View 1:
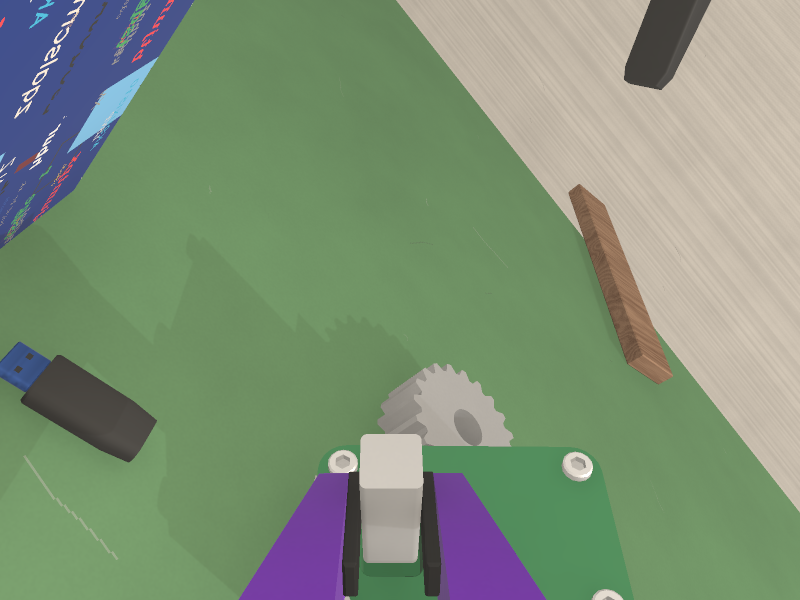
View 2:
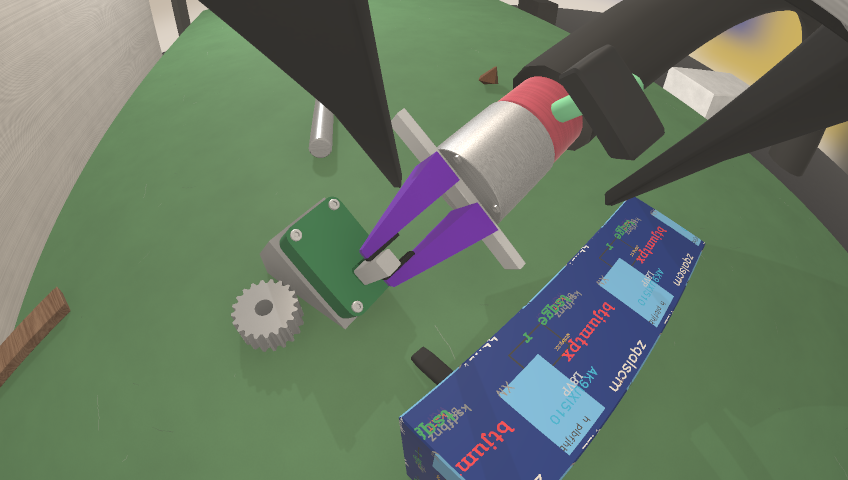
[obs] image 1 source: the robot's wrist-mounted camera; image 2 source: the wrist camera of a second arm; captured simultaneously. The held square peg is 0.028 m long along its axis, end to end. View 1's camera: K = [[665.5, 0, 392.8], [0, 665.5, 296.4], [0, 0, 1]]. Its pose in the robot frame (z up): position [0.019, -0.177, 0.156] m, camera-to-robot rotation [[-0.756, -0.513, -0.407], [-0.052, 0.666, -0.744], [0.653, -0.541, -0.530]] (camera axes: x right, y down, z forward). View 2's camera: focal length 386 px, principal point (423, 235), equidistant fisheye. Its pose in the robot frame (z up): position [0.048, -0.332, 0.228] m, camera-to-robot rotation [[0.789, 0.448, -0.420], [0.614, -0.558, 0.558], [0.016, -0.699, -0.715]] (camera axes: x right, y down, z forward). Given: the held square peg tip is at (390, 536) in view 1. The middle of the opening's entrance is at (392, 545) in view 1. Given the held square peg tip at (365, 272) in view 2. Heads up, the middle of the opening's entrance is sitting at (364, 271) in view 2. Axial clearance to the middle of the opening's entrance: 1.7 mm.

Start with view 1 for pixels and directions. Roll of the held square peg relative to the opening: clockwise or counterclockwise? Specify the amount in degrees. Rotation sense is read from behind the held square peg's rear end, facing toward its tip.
Counterclockwise, 1°

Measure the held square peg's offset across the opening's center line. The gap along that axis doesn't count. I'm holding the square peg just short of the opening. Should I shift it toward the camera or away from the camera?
I should shift it toward the camera.

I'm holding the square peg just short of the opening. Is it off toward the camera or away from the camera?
It's off away from the camera.
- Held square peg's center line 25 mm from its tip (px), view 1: (391, 470)
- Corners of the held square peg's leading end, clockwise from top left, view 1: (364, 512), (416, 512), (417, 563), (363, 563)
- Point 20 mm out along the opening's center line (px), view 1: (392, 494)
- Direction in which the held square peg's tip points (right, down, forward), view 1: [-0.01, 0.72, 0.70]
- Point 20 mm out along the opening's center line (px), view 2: (380, 264)
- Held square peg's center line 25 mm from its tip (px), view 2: (385, 263)
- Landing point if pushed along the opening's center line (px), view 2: (364, 273)
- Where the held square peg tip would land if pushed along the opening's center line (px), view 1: (390, 540)
